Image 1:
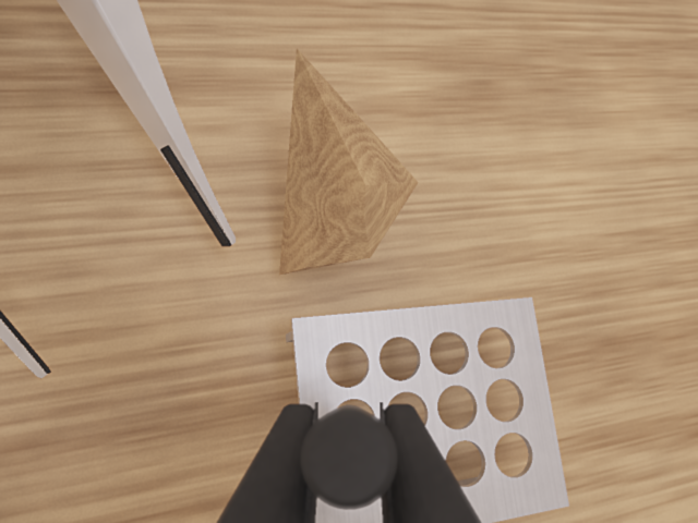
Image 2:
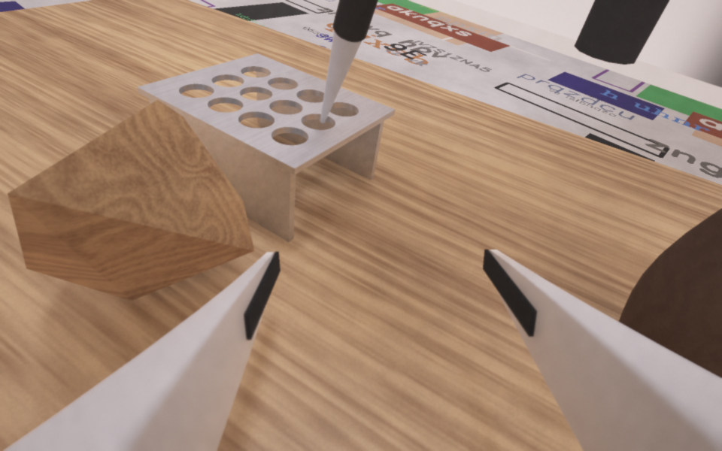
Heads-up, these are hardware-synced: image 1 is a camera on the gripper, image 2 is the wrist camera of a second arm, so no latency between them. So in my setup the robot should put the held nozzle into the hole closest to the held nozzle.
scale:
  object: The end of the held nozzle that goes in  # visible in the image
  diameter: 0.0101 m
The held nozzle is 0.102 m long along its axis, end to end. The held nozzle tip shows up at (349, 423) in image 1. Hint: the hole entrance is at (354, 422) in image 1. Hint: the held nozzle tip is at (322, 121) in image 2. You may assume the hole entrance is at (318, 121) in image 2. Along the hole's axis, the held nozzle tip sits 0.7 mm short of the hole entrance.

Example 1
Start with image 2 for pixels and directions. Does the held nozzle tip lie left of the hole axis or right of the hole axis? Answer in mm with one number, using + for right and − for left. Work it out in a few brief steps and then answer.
Tip at (322, 121), hole at (318, 121)
Gap along the axis ≈ 0.7 mm
Pushed straight in, it lands at (322, 123)
Its miss has a component of 4.0 px right
Scale that way ≈ 2.47 px/mm
Offset = 4.0 / 2.47 = 1.6 mm
So: 1.6

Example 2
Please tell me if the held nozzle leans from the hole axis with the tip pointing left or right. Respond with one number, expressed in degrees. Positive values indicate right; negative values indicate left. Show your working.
Tip at (322, 121)
30 mm back along its center line: (342, 55)
If it were straight, that would be at (328, 45)
The difference has a component of 14.2 px right
At about 2.82 px/mm, that's 14.2 / 2.82 = 5.0 mm
Its tail end leans asin(5.0 / 30) = 10° that way, so its tip points left
So: -10

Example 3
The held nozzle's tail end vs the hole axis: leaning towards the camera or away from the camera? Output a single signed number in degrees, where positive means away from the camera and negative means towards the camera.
-12
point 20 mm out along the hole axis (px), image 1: (374, 427)
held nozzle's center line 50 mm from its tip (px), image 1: (349, 433)
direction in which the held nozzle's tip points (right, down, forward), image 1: [0.00, 0.25, 0.97]
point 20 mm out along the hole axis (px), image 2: (321, 73)
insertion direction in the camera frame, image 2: [-0.13, 0.75, 0.64]
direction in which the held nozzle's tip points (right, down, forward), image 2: [-0.30, 0.59, 0.75]
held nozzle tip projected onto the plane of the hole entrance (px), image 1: (348, 423)
